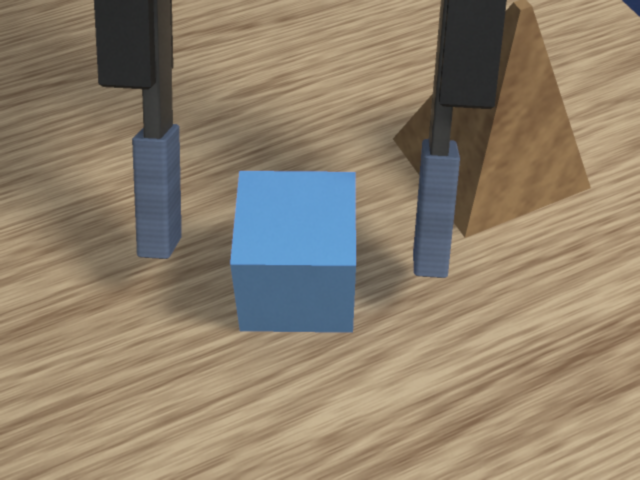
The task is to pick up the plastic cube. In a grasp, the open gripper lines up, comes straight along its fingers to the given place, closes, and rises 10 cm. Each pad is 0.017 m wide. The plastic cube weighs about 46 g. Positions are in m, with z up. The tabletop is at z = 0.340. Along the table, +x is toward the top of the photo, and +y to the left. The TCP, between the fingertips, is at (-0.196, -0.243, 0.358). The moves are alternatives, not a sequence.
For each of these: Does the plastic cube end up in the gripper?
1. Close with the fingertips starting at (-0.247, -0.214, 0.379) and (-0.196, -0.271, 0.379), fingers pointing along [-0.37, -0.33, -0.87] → No
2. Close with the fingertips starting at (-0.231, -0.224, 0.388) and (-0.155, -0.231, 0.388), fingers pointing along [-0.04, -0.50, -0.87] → No
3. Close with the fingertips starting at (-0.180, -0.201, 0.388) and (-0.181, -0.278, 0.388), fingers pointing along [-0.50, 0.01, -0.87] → No
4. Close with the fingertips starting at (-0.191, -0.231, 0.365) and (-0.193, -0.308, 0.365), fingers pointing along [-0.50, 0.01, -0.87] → No
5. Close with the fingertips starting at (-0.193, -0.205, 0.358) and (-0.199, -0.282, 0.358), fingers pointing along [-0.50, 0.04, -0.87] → Yes
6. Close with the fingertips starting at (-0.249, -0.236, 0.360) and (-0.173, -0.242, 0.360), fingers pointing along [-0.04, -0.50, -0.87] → Yes
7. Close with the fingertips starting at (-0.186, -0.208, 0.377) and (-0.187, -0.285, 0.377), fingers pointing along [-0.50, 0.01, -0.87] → Yes
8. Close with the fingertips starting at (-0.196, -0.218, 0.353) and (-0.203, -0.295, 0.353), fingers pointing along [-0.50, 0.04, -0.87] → Yes
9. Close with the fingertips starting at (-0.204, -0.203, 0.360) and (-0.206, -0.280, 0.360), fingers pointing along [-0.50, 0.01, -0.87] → Yes
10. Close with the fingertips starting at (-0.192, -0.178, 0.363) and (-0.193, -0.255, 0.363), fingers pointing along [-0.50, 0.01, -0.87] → No
